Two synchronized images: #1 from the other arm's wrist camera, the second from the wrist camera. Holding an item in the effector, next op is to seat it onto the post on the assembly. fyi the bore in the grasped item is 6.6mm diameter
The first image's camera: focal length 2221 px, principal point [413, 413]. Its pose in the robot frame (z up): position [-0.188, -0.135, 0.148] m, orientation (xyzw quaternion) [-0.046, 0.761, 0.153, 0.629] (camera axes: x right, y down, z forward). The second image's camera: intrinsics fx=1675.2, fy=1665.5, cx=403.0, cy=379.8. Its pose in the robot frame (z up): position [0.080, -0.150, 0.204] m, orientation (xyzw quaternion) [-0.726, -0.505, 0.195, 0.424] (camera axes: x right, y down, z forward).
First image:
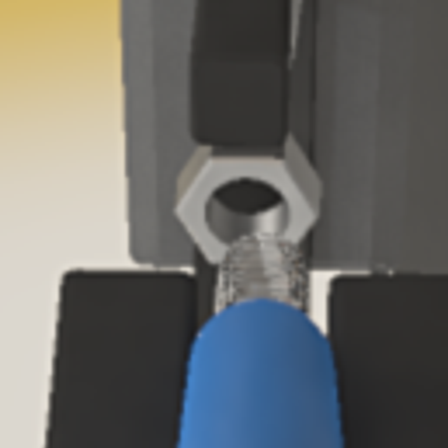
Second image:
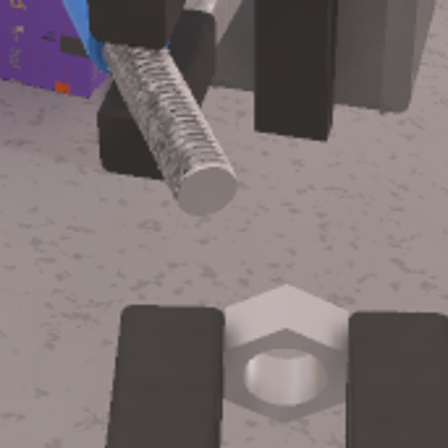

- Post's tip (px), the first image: [262, 273]
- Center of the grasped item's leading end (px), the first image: [247, 214]
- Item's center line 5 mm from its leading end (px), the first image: [249, 179]
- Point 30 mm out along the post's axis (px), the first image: [263, 189]
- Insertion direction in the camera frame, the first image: [0.06, 0.29, -0.96]
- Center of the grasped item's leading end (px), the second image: [286, 330]
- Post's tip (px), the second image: [207, 191]
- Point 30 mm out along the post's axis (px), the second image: [330, 427]
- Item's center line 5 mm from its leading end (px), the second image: [285, 376]
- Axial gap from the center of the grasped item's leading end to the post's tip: 20.1 mm
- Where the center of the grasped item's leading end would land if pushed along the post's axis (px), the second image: [207, 180]
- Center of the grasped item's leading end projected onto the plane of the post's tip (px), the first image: [244, 273]
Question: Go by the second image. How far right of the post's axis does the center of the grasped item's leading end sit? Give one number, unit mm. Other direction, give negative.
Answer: 0.5
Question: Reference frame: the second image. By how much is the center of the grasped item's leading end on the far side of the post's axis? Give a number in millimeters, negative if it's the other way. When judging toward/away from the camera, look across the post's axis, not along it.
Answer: -1.2
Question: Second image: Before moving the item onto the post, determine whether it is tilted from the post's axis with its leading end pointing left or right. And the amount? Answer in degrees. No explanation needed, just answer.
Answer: Right, 20°
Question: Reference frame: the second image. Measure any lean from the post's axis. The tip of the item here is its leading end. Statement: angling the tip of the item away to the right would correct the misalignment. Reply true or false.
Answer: false
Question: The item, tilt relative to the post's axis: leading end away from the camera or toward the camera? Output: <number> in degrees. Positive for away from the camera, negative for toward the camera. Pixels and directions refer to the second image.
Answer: 6
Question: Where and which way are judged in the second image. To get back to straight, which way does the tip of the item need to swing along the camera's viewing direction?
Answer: Toward the camera
